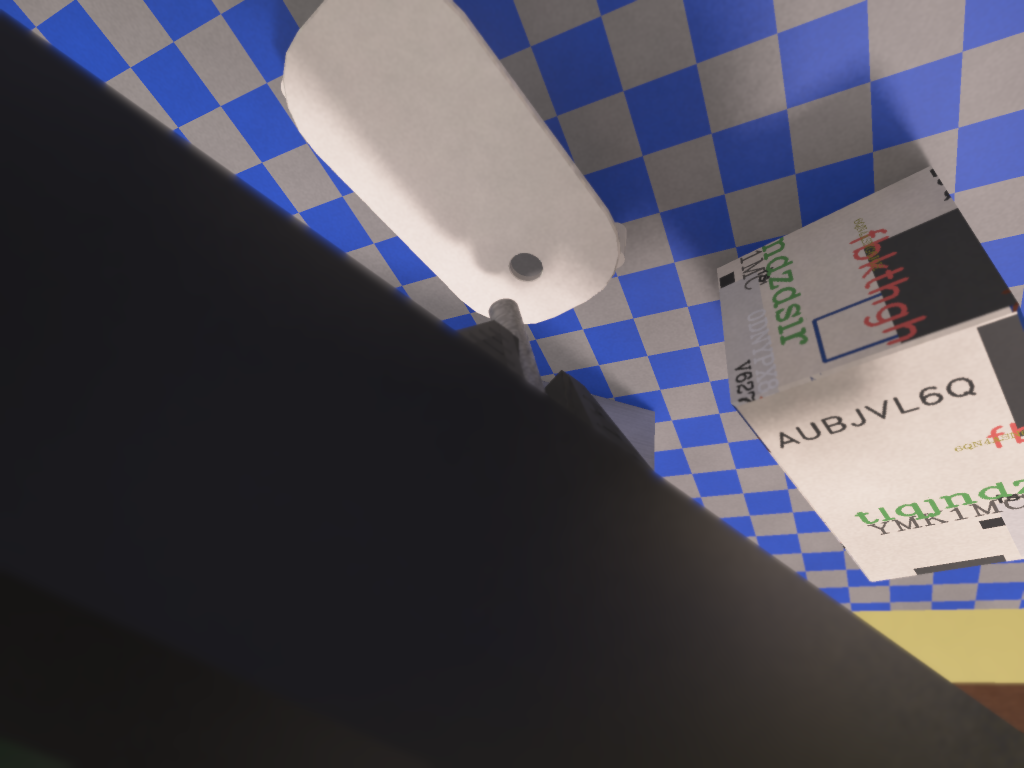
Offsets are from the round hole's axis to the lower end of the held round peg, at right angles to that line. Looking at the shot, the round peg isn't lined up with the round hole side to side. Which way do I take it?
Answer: Right

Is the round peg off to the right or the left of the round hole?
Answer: It's off to the left.

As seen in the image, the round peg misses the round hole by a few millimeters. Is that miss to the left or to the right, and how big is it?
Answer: To the left, 2.3 mm

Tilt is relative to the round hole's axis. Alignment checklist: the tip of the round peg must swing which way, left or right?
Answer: right

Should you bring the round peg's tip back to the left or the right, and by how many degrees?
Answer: The right, 22°

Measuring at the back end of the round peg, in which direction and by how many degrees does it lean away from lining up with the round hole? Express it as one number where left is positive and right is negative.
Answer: -22°

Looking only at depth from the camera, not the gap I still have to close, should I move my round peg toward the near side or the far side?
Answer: Toward the near side.

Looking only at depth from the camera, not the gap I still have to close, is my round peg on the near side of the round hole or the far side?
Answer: It's on the far side.

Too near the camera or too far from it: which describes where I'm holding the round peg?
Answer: Too far from it.
